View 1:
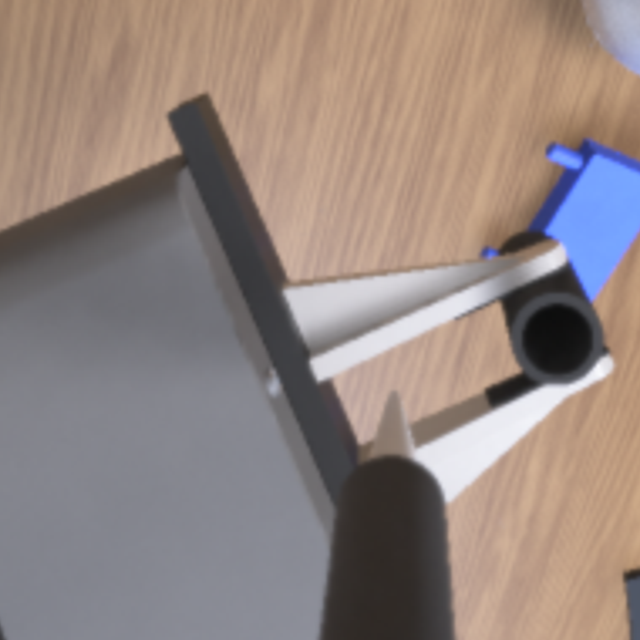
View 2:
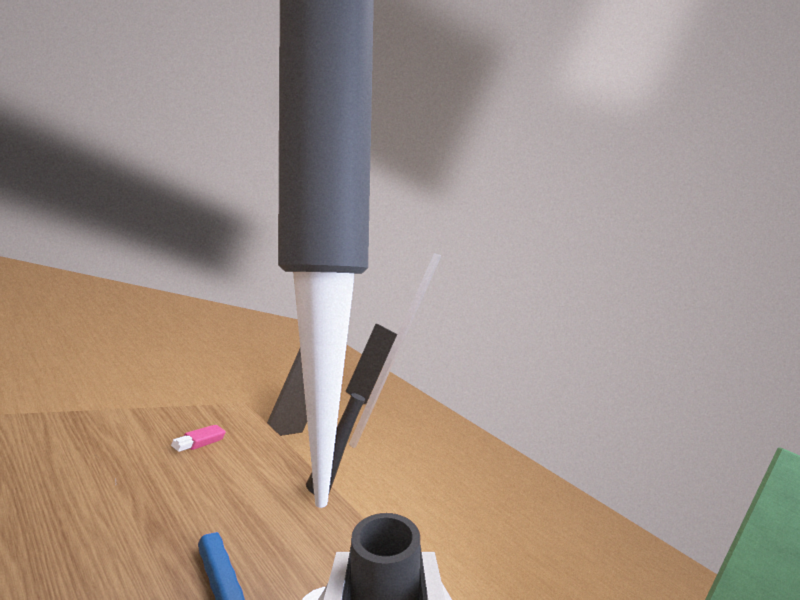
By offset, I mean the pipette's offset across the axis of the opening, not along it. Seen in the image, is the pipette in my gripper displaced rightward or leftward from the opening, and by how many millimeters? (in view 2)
Leftward, 13 mm
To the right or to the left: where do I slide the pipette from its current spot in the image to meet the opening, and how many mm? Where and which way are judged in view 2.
To the right, 13 mm
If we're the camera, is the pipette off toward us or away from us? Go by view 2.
toward us
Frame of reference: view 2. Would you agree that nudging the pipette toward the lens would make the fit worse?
Yes
